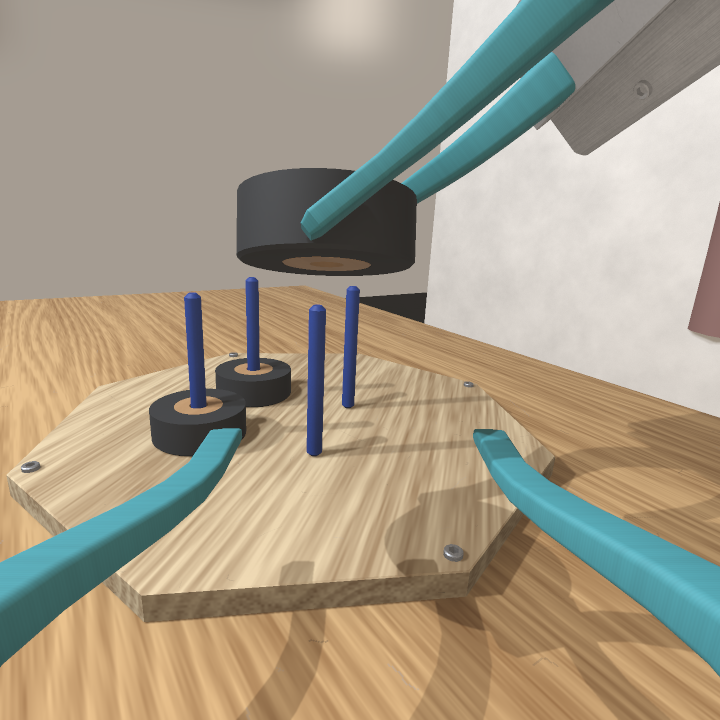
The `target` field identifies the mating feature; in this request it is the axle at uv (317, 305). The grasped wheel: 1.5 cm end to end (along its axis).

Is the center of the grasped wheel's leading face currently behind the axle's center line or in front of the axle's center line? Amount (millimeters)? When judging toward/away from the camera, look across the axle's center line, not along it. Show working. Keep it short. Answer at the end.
Bottom at (326, 264), axle at (317, 305)
Gap along the axis ≈ 23.8 mm
Pushed straight on, it lands at (324, 361)
Its miss has a component of 53.4 px toward the viewer
Scale that way ≈ 0.74 px/mm
Offset = 53.4 / 0.74 = 72.2 mm
Final answer: In front, 72.2 mm
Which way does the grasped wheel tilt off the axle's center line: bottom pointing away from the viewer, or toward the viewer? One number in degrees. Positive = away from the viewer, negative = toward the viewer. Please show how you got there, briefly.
If it were straight, the grasped wheel would be seen about 84° from end-on
It's seen about 99° from end-on
Its upper end leans 99 - 84 = 15° away from the viewer, so its bottom points toward the viewer
Final answer: -15
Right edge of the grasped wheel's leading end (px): (413, 267)
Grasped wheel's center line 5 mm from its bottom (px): (327, 242)
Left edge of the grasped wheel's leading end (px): (237, 261)
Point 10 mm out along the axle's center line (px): (318, 279)
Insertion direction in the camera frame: [-0.05, 0.95, 0.30]
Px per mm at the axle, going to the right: 2.6
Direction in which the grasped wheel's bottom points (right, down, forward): [-0.02, 1.00, 0.04]
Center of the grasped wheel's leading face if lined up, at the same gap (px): (319, 242)
